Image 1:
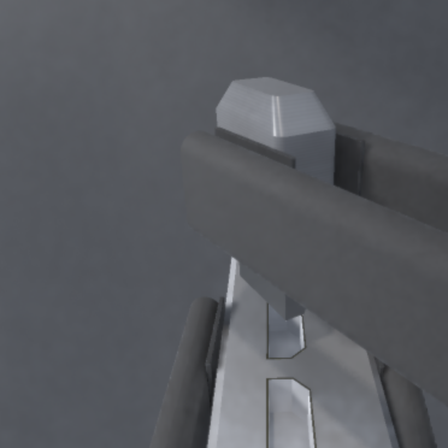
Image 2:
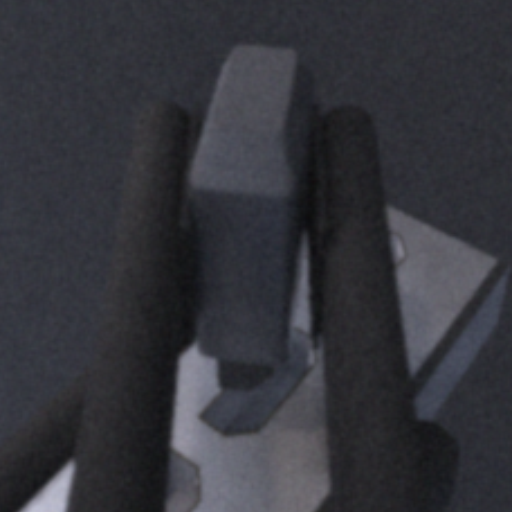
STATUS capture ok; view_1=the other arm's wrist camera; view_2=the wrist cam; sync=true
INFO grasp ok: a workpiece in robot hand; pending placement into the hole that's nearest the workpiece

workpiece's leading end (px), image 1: (275, 292)
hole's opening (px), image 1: (285, 327)
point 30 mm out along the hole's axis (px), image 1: (285, 218)
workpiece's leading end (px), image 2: (255, 332)
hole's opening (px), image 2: (266, 381)
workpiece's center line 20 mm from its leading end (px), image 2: (255, 240)
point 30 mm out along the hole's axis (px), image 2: (269, 250)
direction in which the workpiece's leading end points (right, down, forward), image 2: [-0.01, 0.83, 0.55]
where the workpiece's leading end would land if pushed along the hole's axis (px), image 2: (254, 374)
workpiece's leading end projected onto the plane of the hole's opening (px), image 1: (276, 328)
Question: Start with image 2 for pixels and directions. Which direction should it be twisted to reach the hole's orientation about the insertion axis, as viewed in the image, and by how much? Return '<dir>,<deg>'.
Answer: clockwise,29
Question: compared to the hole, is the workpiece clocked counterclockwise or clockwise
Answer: counterclockwise
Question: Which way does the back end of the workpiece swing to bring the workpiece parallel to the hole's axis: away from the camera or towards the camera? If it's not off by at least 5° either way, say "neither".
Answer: neither
